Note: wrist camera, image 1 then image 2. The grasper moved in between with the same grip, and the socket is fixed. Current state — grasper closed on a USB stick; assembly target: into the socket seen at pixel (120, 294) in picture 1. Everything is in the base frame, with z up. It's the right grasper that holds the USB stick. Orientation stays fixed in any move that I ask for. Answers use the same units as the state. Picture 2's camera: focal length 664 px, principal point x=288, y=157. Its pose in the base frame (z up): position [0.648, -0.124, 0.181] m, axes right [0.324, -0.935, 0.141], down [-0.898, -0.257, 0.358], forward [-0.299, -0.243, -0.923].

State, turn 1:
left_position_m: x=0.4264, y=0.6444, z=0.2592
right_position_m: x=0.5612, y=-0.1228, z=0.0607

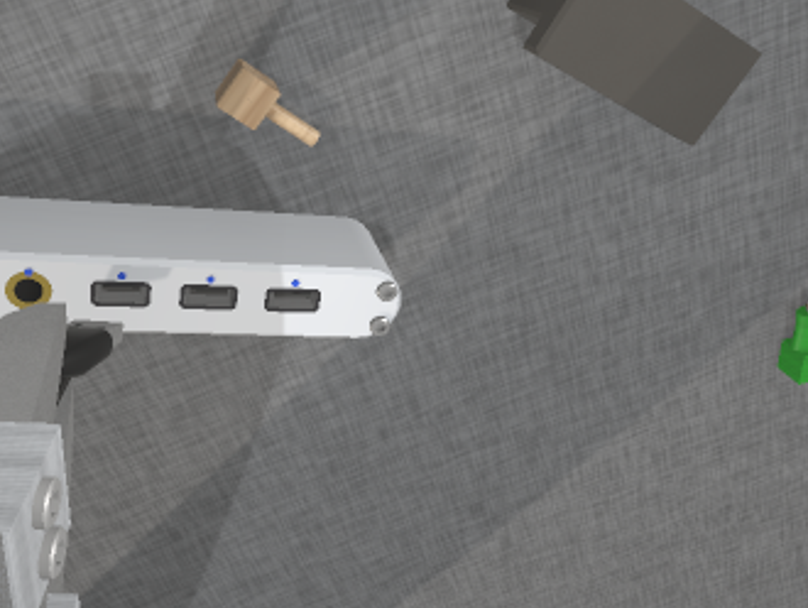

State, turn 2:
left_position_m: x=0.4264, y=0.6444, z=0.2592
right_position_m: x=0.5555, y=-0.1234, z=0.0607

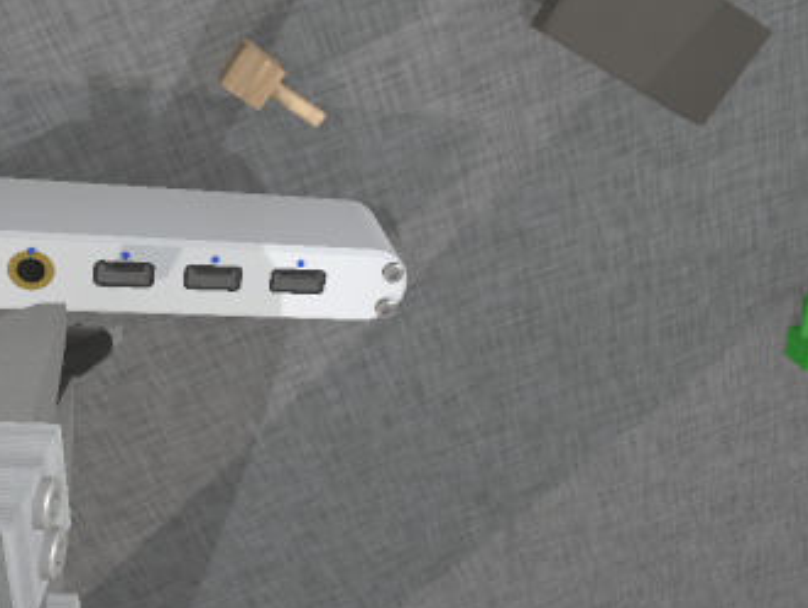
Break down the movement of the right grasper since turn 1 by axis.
x=-0.0057, y=-0.0006, z=0.0000
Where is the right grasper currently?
x=0.5555, y=-0.1234, z=0.0607
